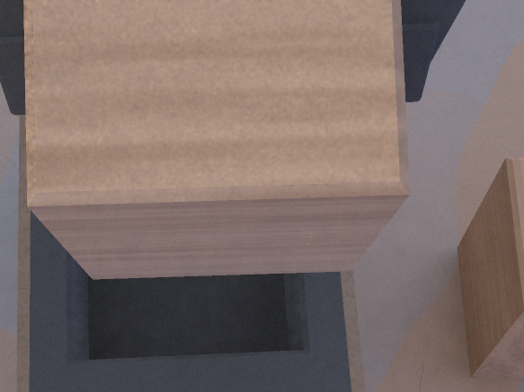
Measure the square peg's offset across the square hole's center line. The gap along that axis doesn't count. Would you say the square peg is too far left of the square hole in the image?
No

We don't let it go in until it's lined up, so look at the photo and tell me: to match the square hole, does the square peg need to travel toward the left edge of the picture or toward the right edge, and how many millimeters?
Toward the left edge, 6 mm

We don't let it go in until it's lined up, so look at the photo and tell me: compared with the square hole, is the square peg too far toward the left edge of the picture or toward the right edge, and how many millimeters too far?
Toward the right edge, 6 mm

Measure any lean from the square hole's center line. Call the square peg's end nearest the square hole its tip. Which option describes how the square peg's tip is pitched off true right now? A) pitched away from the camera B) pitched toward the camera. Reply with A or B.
A

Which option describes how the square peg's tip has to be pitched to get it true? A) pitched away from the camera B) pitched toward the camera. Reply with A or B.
B

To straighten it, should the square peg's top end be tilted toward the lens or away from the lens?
Away from the lens, 14 degrees.

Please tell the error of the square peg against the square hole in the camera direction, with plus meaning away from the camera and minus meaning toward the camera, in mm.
+4 mm

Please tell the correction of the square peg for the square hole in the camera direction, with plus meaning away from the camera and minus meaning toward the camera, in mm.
-4 mm

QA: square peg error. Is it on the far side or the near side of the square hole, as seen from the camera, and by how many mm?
Far side, 4 mm
